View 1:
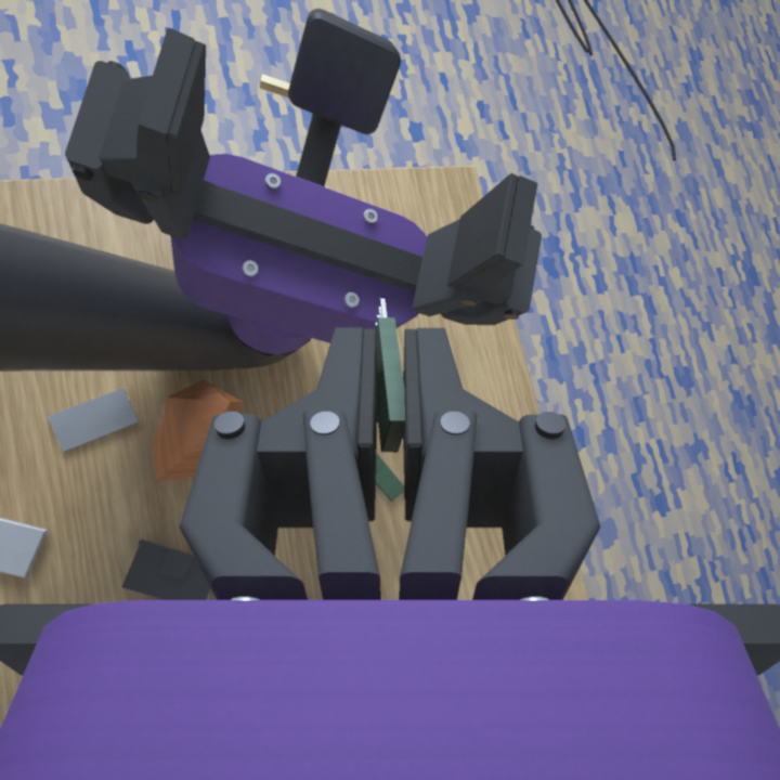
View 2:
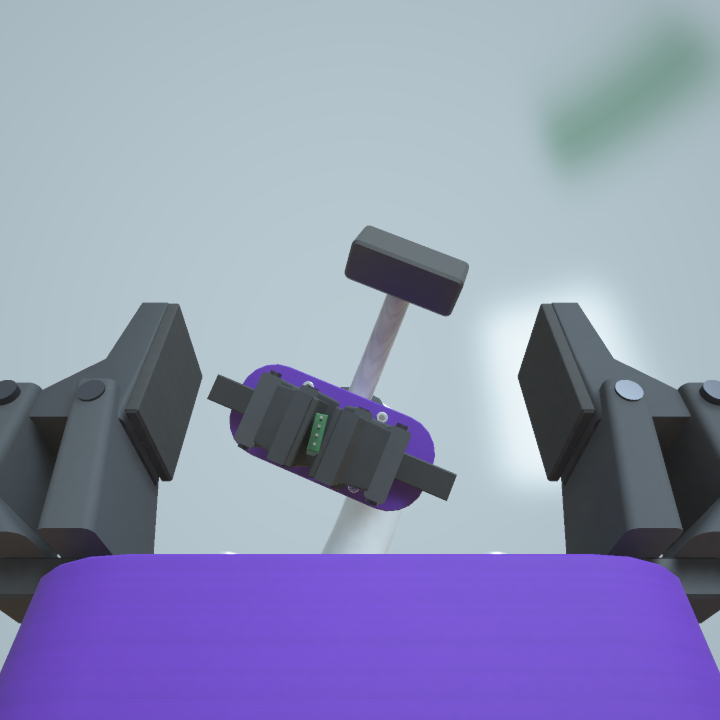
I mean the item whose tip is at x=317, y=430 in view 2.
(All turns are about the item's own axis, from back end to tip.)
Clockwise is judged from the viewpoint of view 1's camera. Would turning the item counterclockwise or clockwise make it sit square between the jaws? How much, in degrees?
counterclockwise, 9°
